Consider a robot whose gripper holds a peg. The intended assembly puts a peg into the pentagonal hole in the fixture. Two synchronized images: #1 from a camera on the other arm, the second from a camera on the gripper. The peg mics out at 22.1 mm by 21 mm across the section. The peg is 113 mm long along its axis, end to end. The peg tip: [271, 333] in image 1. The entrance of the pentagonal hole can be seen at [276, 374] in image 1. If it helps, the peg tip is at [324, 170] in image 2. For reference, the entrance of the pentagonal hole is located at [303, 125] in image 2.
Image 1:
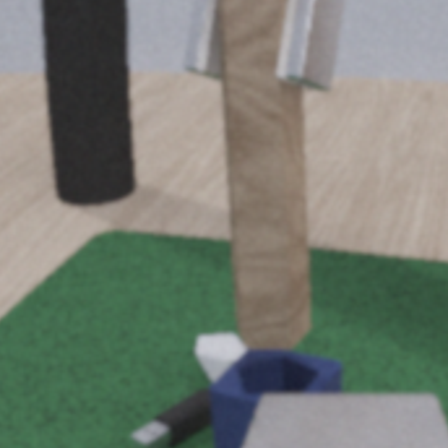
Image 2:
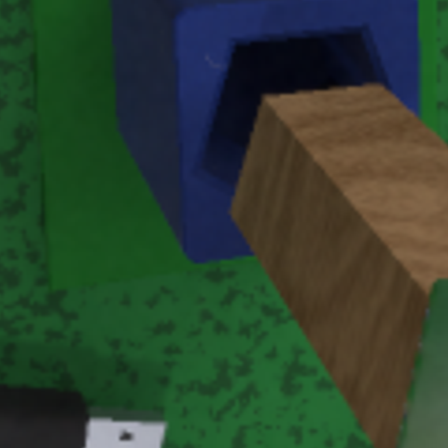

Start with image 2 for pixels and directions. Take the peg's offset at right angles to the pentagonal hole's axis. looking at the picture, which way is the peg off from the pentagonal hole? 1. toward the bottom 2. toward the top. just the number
1
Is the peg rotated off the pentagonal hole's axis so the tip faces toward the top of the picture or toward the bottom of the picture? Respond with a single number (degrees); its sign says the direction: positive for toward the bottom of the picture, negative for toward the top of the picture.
-1
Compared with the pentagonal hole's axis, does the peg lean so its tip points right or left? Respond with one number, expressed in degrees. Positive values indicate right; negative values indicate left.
0
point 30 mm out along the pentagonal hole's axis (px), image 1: [273, 284]
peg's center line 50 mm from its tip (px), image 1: [263, 171]
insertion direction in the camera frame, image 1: [0.00, 0.87, 0.50]
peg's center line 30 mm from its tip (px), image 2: [403, 264]
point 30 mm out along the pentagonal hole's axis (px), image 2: [373, 202]
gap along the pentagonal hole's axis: 0.0134 m
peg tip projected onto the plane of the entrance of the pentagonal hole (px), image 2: [296, 137]
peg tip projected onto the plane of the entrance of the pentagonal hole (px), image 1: [273, 372]
